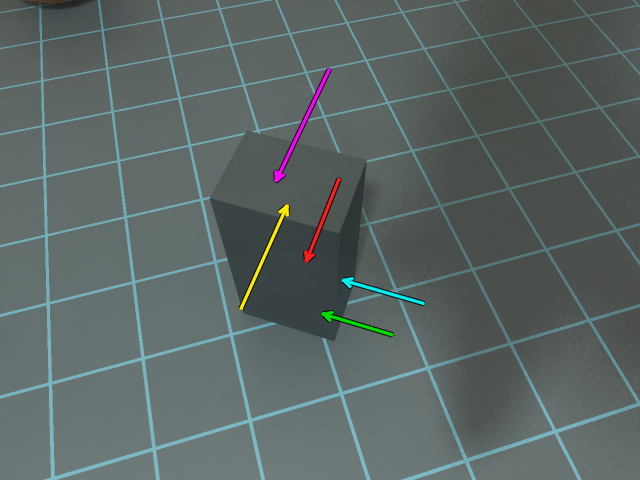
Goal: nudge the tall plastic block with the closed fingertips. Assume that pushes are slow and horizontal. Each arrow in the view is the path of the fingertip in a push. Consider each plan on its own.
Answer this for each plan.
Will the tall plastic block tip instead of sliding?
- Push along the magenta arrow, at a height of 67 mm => Yes
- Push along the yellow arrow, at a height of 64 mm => Yes
